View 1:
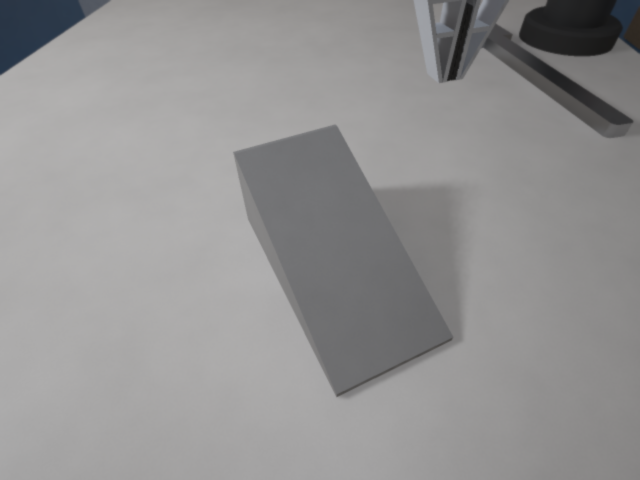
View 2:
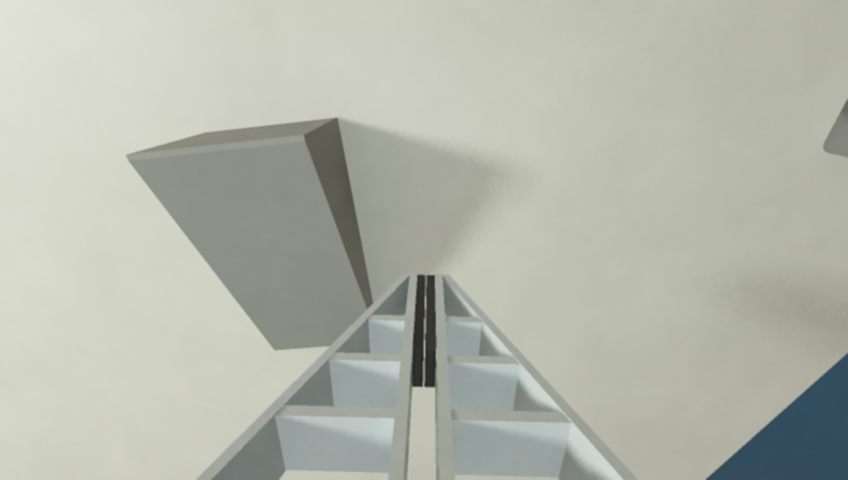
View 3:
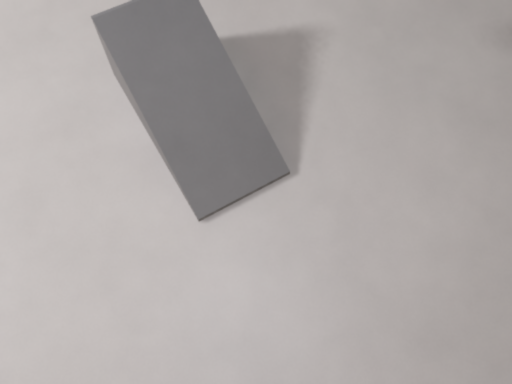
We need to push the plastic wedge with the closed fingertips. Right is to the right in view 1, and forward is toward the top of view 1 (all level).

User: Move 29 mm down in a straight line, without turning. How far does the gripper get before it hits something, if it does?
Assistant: All the way
